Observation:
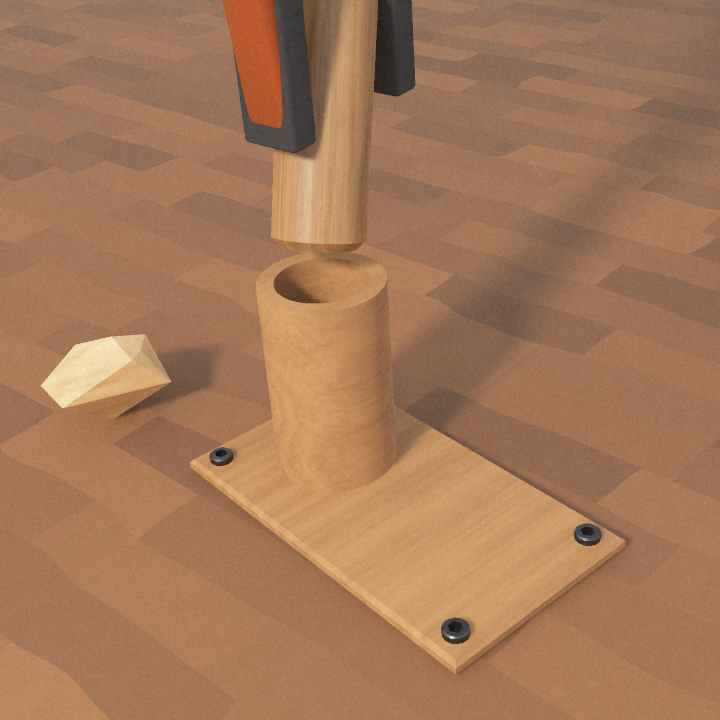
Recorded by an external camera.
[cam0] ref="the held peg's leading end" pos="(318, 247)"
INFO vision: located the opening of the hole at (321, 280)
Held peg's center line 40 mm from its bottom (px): (326, 48)
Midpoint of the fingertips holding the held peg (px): (334, 113)
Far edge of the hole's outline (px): (319, 258)
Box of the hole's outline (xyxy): [273, 258, 369, 303]
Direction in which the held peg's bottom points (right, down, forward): [-0.05, 0.97, 0.22]
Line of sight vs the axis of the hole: 62.4 degrees
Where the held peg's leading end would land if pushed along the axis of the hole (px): (321, 278)

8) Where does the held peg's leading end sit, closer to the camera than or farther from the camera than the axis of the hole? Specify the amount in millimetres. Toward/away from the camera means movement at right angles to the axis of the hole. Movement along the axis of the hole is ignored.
Farther, 1.0 mm

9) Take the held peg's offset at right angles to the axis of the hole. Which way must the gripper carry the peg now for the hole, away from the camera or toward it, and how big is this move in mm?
Toward the camera, 1.0 mm.

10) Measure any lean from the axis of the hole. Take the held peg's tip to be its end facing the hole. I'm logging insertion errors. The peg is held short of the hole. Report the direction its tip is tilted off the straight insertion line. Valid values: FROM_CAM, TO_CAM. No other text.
TO_CAM

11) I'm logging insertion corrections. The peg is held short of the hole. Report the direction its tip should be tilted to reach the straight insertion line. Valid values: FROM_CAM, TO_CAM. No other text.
FROM_CAM

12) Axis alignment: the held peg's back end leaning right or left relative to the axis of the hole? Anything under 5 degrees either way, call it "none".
Right
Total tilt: 20.3 degrees
